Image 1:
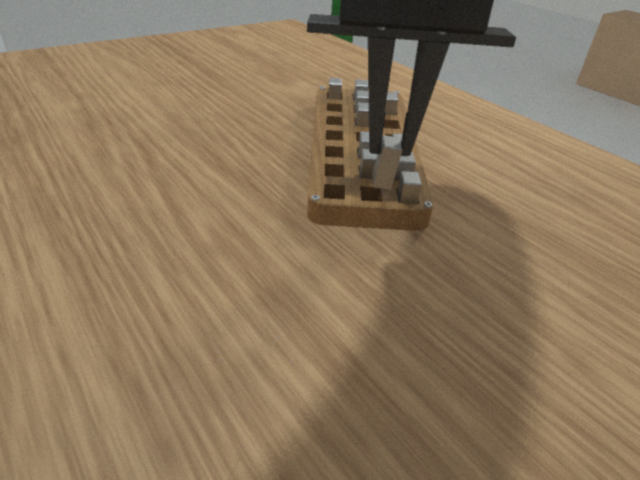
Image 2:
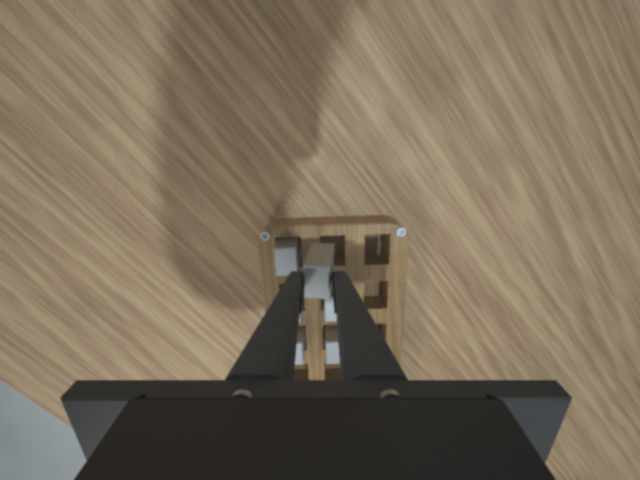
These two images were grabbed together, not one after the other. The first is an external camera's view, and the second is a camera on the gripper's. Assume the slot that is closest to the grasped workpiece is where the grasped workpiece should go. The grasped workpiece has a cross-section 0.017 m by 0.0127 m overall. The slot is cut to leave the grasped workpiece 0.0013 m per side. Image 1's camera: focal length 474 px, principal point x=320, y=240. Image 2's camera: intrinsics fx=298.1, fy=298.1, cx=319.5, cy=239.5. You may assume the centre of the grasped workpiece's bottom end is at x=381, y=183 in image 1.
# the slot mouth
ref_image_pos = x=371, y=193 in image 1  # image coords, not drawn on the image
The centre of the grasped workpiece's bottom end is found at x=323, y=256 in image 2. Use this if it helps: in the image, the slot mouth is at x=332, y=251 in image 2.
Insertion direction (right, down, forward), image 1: [-0.06, 0.79, 0.61]
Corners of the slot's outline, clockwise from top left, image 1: x=359, y=186, x=380, y=187, x=382, y=202, x=361, y=200
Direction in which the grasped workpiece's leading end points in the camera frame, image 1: [-0.16, 0.78, 0.60]

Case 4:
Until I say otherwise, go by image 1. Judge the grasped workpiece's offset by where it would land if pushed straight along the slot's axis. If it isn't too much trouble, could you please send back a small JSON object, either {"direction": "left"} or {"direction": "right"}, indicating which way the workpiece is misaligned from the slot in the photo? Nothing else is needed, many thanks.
{"direction": "right"}

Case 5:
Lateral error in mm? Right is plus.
5.9 mm

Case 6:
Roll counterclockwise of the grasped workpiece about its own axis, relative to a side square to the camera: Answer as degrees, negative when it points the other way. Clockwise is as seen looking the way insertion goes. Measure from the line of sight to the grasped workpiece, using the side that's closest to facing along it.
10

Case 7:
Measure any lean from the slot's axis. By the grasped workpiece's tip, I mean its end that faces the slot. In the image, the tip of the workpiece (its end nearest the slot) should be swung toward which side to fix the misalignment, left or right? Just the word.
right

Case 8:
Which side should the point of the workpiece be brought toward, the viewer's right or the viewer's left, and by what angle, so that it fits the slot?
The viewer's right, 6°
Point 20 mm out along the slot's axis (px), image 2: x=334, y=264
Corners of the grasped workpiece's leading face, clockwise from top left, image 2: x=313, y=243, x=333, y=244, x=332, y=269, x=313, y=268
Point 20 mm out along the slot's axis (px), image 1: x=374, y=169
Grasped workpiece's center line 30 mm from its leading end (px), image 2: x=317, y=281
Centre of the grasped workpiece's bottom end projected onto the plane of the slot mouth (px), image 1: x=379, y=194

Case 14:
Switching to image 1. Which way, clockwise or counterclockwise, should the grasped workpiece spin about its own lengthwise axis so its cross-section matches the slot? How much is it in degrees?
Counterclockwise, 2 degrees

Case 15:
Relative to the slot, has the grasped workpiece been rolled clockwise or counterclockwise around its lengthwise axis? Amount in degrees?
Clockwise, 2 degrees
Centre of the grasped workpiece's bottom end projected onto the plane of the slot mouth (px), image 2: x=323, y=250
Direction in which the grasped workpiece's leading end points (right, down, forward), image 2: [0.10, -0.33, 0.94]

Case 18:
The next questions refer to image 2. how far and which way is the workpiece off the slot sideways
5.9 mm left

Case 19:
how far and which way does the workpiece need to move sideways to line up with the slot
5.9 mm right
